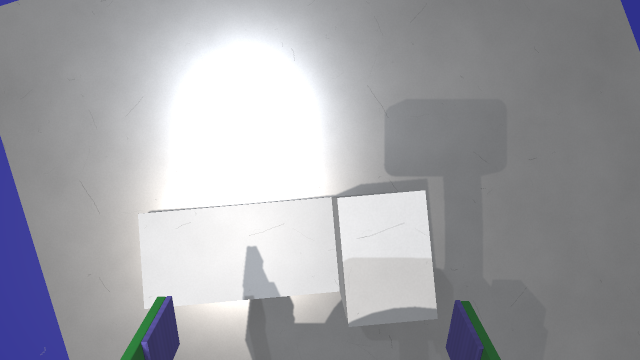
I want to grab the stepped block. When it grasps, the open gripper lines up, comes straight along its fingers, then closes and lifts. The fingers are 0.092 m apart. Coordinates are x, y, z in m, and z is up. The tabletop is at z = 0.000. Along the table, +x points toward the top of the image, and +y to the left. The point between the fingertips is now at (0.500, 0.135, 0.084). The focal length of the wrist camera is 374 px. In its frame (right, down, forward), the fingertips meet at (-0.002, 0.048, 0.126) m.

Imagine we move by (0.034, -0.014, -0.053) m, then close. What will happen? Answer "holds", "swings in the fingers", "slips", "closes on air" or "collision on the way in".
holds

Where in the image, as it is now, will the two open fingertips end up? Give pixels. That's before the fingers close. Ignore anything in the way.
(247, 211) and (437, 215)

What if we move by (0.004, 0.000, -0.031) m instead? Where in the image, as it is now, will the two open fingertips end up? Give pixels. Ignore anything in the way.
(204, 285) and (423, 288)

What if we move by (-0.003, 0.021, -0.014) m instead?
(134, 315) and (381, 318)
